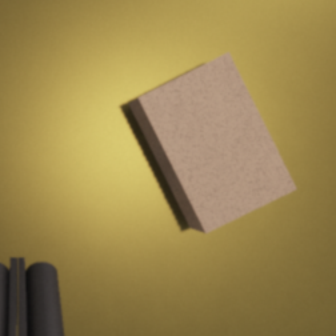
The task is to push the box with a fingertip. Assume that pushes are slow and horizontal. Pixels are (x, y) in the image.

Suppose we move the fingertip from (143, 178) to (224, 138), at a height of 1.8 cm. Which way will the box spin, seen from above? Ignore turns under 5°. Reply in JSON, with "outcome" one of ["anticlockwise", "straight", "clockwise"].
{"outcome": "straight"}

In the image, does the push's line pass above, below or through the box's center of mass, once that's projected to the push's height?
Through it

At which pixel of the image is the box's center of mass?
(208, 144)

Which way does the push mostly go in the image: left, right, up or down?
right
